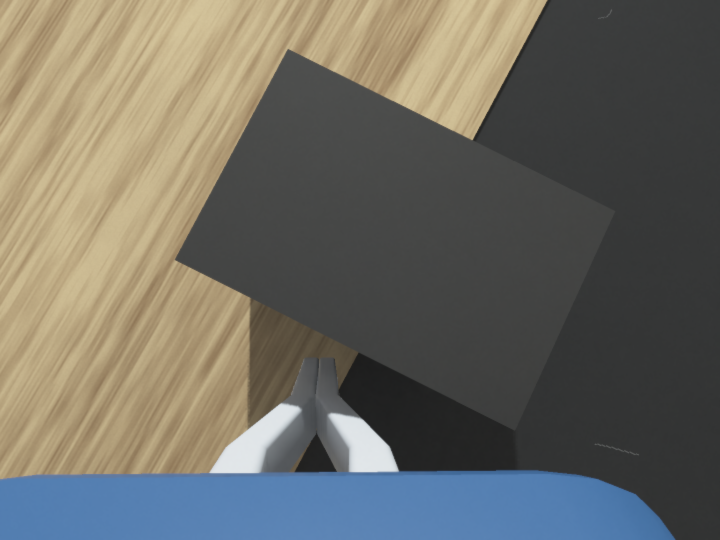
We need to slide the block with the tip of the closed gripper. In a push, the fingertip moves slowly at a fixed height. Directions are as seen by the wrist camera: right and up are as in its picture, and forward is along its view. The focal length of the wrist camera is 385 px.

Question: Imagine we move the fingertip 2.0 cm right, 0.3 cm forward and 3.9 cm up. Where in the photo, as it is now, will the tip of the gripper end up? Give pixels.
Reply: (381, 257)

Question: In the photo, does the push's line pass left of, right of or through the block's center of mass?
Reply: Through it

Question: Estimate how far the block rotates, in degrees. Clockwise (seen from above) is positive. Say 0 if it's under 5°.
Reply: 0

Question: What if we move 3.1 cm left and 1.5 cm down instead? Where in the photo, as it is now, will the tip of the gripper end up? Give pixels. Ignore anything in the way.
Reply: (223, 424)

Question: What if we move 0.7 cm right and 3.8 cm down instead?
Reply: (340, 493)

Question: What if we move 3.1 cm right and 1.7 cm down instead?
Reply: (417, 428)

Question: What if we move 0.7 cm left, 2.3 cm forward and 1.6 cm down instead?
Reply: (308, 403)

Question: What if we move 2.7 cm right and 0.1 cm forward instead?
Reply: (404, 376)

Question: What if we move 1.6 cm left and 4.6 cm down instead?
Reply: (272, 520)
